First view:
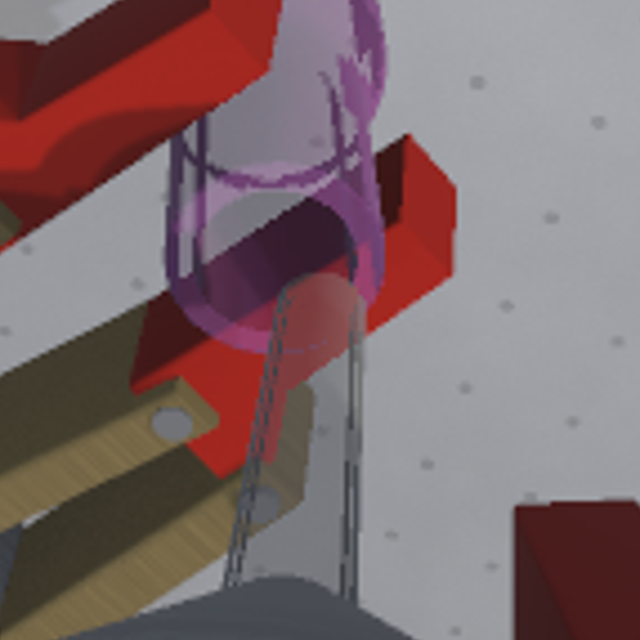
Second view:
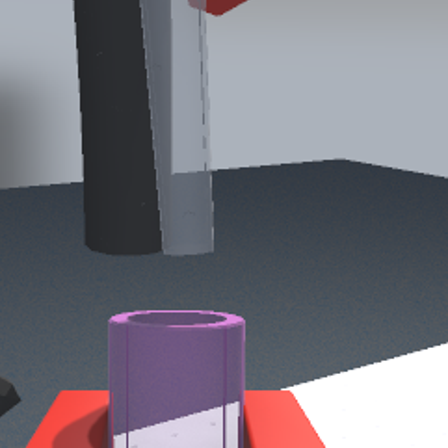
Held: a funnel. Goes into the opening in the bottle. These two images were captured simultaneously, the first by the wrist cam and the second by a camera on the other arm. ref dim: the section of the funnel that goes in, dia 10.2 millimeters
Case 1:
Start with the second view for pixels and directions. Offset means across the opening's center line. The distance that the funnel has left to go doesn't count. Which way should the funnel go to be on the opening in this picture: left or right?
left
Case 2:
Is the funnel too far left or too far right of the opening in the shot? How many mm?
Right, 1.8 mm
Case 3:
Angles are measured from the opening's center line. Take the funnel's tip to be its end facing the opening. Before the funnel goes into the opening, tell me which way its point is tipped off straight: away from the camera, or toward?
Away
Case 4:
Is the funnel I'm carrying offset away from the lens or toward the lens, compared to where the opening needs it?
It's offset away from the lens.
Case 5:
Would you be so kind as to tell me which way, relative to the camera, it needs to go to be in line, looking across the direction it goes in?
Toward the camera
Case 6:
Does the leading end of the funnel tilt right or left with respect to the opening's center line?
Right
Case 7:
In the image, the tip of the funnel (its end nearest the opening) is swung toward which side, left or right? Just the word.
right
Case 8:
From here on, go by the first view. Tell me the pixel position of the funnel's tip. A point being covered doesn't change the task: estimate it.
(320, 310)
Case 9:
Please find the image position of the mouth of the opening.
(275, 262)
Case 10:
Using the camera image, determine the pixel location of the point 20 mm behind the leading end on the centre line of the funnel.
(307, 434)
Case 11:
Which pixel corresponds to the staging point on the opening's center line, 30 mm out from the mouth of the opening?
(282, 444)
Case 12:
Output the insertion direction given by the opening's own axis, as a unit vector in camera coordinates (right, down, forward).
[-0.01, -0.51, 0.86]
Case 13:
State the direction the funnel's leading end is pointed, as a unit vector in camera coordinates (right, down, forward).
[0.09, -0.49, 0.87]
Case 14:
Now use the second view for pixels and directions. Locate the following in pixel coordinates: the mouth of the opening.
(176, 318)
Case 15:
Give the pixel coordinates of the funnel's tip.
(188, 251)
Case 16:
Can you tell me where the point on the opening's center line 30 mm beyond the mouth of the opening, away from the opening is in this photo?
(178, 125)
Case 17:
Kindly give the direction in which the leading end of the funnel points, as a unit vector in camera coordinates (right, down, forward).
[0.07, 0.98, 0.16]
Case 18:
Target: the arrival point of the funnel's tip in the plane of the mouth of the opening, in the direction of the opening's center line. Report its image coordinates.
(188, 315)
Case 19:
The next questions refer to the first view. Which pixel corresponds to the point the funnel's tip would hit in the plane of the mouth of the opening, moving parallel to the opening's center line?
(316, 254)
